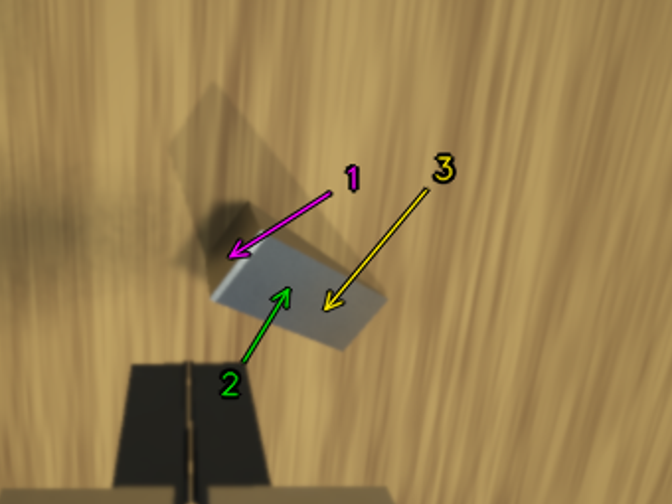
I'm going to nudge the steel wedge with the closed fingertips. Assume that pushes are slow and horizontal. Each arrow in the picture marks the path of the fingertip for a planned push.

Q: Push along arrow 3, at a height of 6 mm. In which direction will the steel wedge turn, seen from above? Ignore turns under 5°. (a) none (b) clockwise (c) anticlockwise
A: b
